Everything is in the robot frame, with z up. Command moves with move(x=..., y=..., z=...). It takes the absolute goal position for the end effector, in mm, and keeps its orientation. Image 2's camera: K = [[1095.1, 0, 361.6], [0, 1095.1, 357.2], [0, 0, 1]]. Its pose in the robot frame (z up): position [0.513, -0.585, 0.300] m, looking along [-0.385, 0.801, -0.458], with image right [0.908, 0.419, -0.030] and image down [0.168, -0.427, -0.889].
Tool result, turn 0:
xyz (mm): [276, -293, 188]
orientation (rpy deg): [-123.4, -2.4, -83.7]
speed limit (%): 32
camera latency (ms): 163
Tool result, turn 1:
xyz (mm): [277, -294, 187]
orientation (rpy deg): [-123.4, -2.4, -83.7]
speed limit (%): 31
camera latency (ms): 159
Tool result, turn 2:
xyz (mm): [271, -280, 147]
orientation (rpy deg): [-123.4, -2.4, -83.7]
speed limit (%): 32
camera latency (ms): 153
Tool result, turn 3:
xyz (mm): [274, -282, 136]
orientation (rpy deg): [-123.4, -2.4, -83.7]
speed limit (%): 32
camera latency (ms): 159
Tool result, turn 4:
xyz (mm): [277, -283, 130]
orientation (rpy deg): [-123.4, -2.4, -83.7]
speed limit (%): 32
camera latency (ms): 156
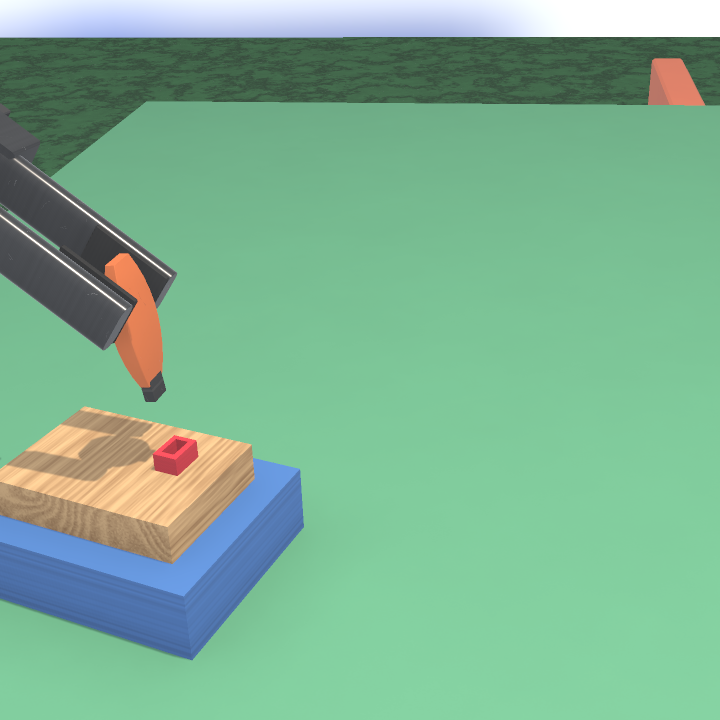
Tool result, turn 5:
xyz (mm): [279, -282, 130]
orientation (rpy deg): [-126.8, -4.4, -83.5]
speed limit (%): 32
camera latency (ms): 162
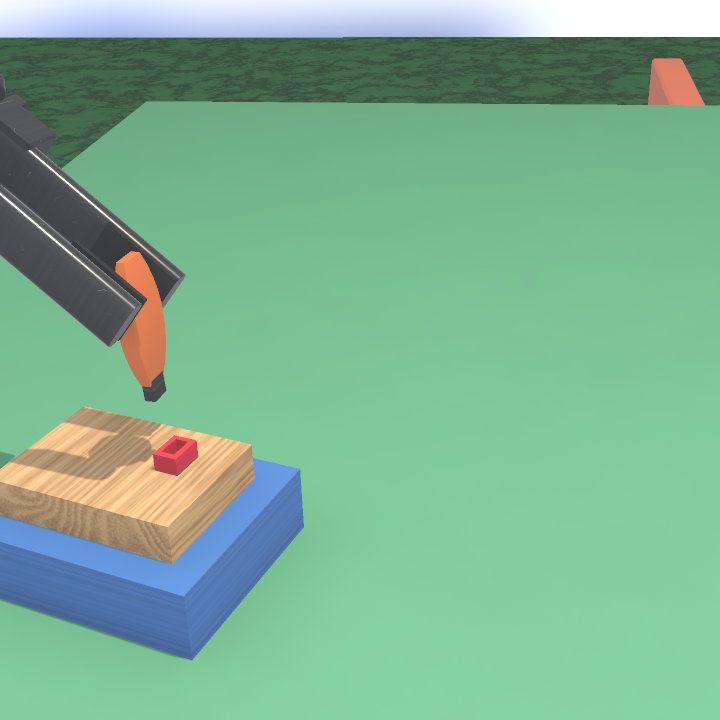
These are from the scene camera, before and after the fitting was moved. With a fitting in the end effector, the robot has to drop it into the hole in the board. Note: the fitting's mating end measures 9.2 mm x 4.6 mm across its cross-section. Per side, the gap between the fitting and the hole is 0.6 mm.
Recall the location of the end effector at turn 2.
[271, -280, 147]

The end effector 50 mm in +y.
move(x=279, y=-232, z=130)

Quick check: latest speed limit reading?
32%
